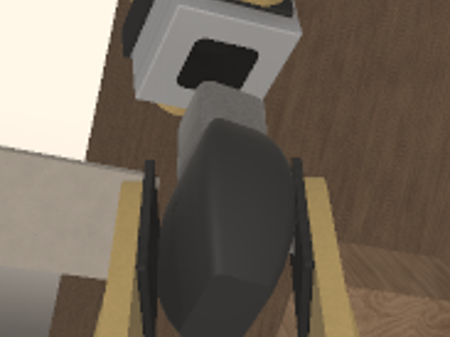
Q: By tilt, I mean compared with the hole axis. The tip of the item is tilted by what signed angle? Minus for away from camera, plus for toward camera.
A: -12°
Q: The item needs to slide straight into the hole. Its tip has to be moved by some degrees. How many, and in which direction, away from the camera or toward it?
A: 12 degrees, toward the camera.
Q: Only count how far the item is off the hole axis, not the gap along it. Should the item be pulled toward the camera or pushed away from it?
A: pulled
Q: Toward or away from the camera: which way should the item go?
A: Toward the camera
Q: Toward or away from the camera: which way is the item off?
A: Away from the camera
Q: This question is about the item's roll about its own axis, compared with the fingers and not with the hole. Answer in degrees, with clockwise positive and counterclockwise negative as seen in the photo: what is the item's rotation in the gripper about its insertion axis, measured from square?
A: +24°
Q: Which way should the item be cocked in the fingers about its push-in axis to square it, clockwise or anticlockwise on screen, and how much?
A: anticlockwise, 24°
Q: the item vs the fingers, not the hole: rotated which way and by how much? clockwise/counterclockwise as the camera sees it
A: clockwise, 24°
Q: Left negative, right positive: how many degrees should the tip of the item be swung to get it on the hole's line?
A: -5°
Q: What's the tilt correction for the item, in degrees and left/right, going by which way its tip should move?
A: 5° left
